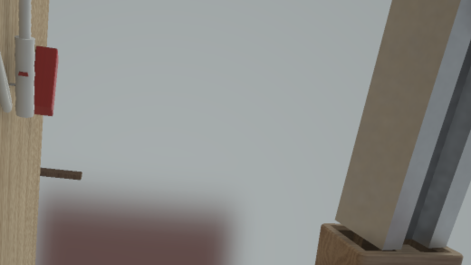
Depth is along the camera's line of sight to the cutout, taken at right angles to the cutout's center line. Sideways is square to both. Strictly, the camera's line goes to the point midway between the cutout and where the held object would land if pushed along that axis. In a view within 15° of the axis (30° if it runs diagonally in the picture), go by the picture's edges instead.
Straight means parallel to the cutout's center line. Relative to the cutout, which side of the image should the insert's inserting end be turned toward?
Right
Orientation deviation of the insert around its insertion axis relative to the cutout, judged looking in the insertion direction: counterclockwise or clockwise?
counterclockwise
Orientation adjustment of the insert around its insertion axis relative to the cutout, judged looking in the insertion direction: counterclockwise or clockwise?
clockwise
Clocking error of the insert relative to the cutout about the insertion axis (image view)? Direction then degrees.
CCW 13 deg
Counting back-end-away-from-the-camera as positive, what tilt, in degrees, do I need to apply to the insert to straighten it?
4 degrees
